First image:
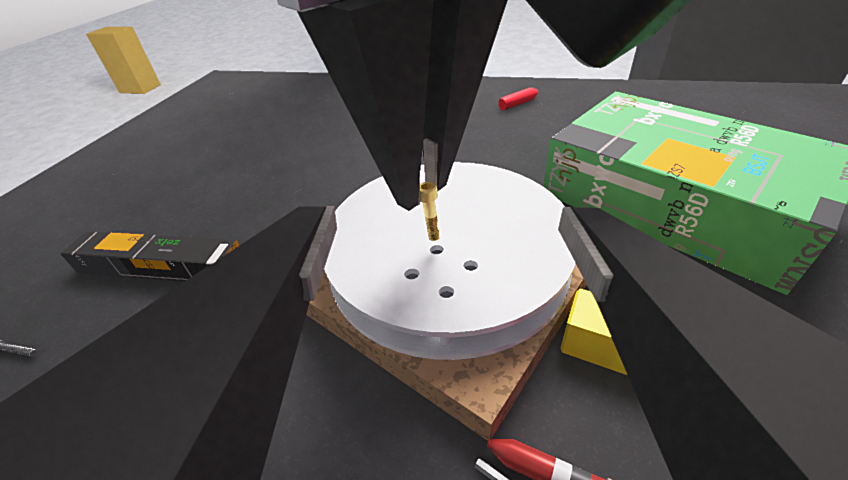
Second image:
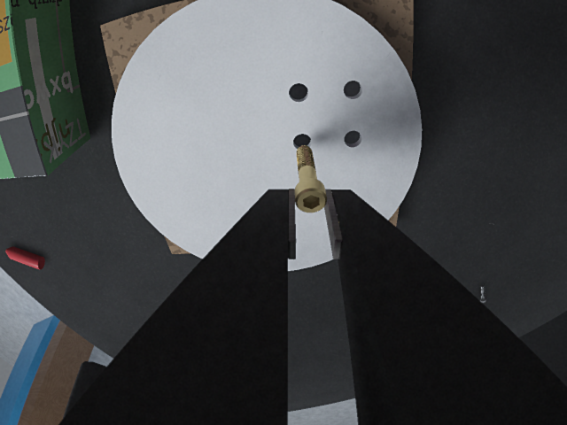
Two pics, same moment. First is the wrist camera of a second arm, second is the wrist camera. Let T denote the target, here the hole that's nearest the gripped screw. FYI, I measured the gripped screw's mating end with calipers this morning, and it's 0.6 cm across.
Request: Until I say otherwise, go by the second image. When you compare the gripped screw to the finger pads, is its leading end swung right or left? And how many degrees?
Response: Left, 2°

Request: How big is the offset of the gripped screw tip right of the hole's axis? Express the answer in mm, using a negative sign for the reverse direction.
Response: 0

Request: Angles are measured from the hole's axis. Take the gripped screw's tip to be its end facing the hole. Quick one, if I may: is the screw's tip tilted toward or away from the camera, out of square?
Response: Toward

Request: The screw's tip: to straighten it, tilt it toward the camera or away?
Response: Away, by 5°.
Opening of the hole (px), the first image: (436, 249)
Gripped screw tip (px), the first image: (434, 237)
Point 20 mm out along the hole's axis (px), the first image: (434, 217)
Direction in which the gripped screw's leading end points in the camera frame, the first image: [0.15, 0.77, 0.62]
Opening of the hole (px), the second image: (302, 142)
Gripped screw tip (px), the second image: (304, 152)
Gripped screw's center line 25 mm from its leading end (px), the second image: (310, 193)
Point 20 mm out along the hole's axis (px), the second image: (305, 166)
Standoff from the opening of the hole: 8 mm
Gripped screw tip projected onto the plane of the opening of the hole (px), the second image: (303, 143)
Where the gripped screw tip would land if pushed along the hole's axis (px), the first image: (435, 249)
